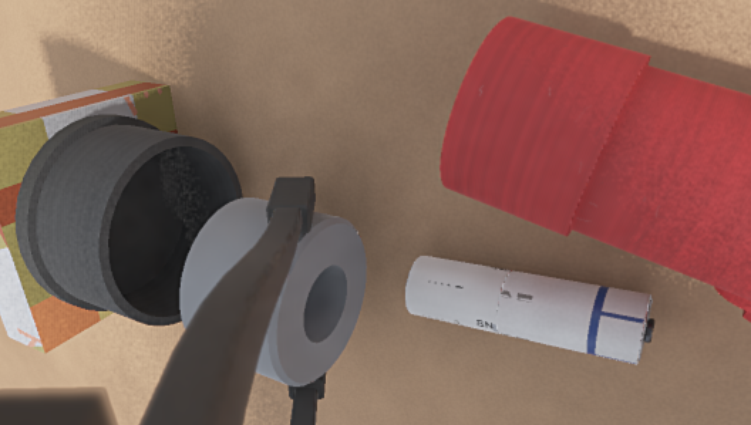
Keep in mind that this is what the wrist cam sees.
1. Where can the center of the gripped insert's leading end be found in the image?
[239, 277]
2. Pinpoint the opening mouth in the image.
[181, 233]
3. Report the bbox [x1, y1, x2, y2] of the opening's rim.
[109, 147, 238, 316]
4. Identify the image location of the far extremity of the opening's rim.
[233, 250]
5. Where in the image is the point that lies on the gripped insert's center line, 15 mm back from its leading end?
[291, 293]
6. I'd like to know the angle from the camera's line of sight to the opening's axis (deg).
47
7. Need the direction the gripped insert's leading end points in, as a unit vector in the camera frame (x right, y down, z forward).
[-0.87, -0.24, 0.44]
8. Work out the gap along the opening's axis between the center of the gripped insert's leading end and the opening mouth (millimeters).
18.0
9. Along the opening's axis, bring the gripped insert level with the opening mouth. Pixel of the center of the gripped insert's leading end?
[183, 260]
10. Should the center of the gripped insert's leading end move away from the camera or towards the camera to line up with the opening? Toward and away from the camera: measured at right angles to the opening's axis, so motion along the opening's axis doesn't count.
towards
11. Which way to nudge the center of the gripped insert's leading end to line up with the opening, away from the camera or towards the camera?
towards
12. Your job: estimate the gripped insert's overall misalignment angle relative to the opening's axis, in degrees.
0
